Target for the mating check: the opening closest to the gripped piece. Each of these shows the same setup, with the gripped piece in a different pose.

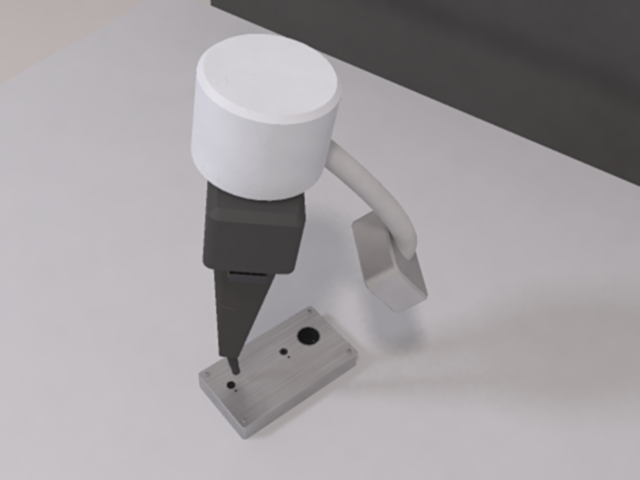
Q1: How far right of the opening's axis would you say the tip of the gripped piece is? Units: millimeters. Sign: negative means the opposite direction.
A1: 4.4
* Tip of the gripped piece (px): (236, 371)
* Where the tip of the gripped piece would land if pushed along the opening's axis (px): (236, 380)

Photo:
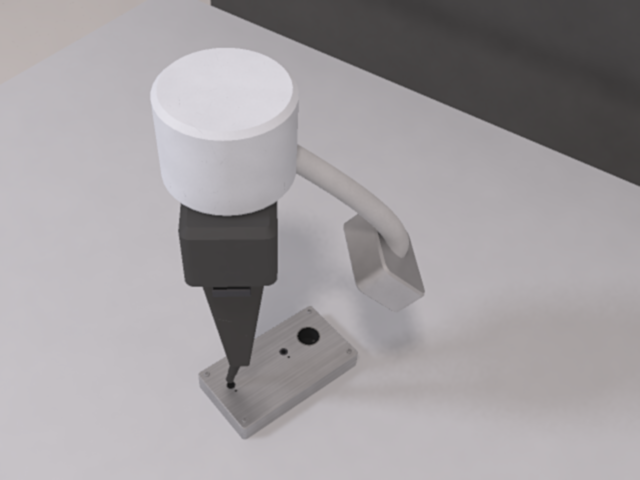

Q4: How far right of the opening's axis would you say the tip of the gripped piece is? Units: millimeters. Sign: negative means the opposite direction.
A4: -0.7
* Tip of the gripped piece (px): (229, 379)
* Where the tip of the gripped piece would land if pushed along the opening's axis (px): (229, 383)

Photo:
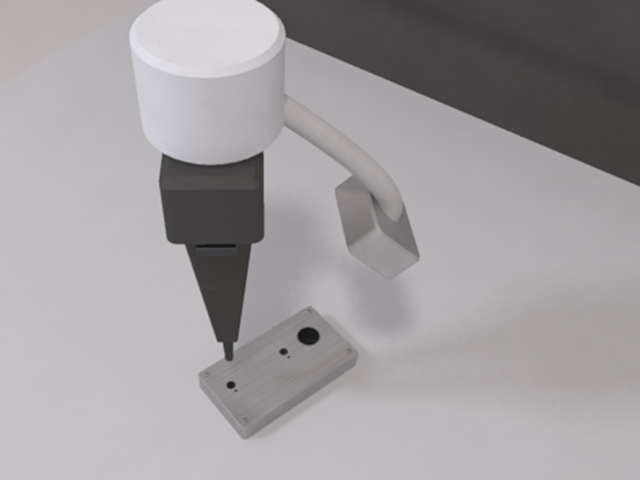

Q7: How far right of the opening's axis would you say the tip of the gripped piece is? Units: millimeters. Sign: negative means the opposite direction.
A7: 0.0
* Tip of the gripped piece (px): (229, 358)
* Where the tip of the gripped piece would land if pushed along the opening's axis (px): (231, 384)

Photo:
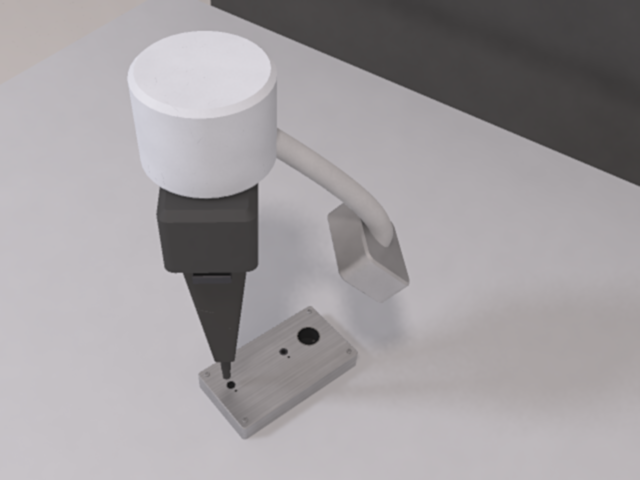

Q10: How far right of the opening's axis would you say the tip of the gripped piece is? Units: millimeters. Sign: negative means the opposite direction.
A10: -2.6
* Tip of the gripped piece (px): (226, 376)
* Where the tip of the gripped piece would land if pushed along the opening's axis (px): (227, 385)

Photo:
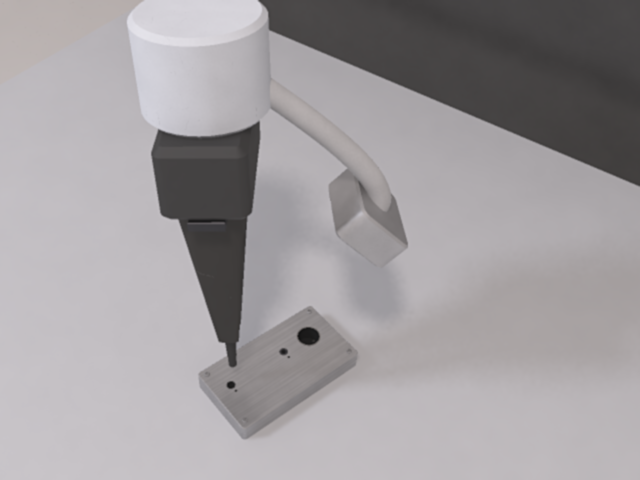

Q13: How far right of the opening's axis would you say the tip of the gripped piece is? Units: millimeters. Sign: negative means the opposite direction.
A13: 2.2
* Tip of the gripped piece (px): (232, 364)
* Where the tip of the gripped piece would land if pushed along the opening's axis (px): (233, 381)

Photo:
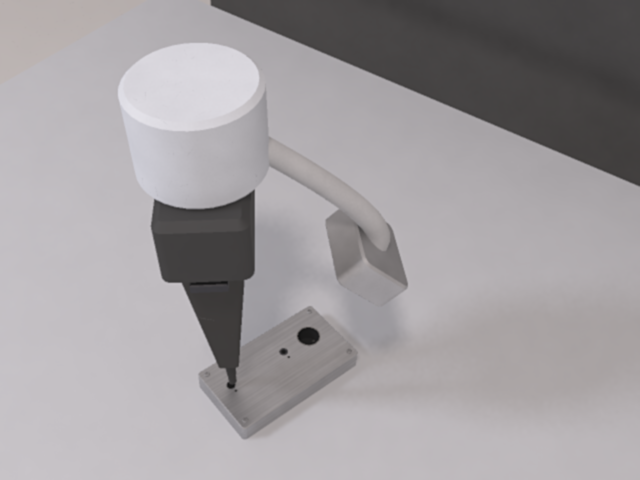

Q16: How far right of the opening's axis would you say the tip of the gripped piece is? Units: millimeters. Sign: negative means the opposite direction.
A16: 1.4
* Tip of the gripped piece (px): (232, 380)
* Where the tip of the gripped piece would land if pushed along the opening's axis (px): (232, 384)

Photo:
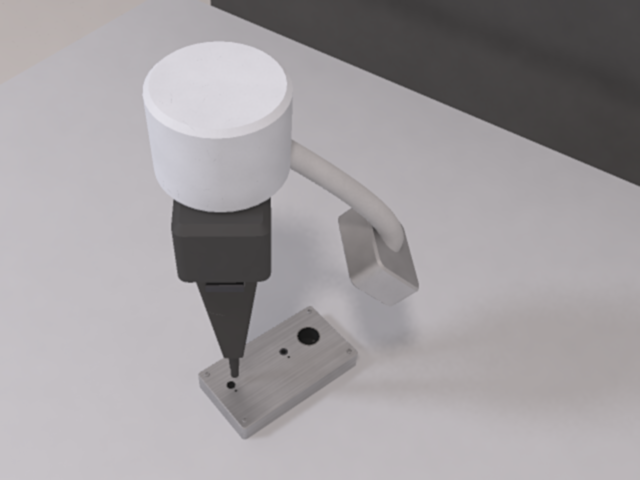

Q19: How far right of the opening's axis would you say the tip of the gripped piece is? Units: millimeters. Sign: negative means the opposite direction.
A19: 3.3
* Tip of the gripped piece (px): (234, 374)
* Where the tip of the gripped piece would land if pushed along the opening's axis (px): (235, 381)

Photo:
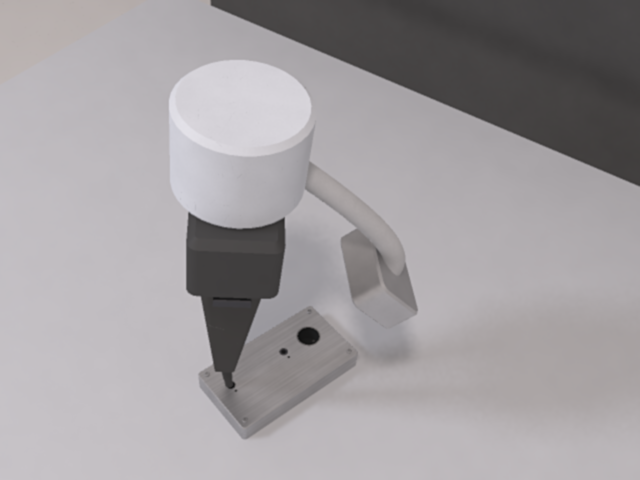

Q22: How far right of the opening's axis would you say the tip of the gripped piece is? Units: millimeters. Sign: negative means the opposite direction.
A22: -1.3
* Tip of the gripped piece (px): (229, 384)
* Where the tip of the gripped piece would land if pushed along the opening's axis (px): (229, 385)
